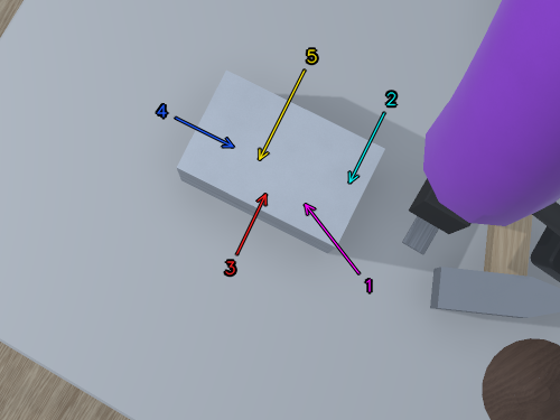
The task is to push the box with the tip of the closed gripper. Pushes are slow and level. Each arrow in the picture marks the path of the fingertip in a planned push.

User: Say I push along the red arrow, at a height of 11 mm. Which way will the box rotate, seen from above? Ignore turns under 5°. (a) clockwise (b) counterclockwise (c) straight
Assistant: c
